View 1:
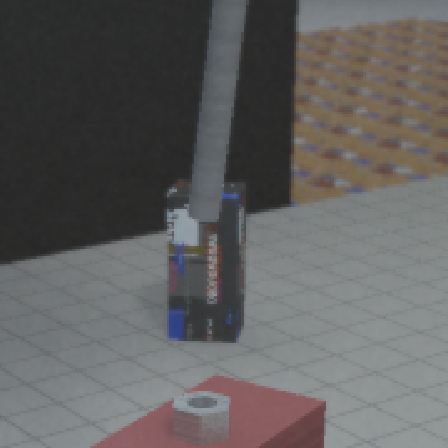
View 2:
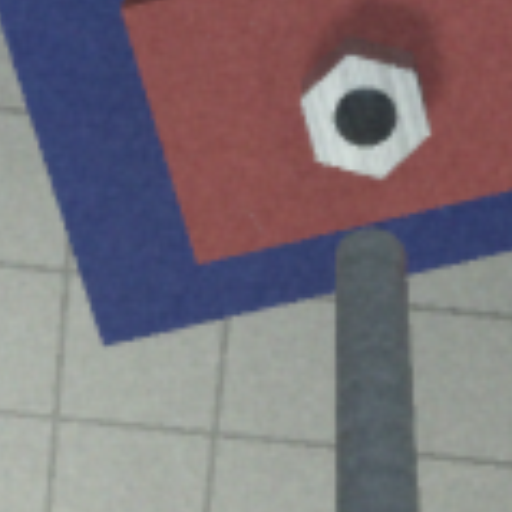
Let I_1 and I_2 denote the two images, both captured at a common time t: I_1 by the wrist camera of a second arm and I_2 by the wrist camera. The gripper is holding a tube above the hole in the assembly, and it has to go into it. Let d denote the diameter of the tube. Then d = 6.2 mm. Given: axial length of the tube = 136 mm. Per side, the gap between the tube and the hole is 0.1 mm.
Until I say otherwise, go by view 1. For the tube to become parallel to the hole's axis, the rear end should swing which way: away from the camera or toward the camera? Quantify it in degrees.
Away, 7°
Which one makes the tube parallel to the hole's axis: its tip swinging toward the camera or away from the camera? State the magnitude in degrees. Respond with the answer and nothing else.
Toward, 7°
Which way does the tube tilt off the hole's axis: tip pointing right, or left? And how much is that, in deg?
Left, 6°
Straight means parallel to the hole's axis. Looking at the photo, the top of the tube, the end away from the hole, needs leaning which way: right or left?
left
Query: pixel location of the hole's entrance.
(201, 402)
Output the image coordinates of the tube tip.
(203, 215)
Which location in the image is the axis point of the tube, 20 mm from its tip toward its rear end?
(215, 116)
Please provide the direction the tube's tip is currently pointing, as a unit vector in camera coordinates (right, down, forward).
[-0.10, 0.83, 0.56]
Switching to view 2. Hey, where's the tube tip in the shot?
(370, 259)
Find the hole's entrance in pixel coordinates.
(365, 117)
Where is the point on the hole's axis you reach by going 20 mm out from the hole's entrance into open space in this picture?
(367, 182)
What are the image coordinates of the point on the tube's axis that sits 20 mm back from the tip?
(373, 385)
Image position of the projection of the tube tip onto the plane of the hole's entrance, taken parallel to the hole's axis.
(365, 117)
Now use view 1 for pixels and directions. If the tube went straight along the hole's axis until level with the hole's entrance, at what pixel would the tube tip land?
(201, 402)
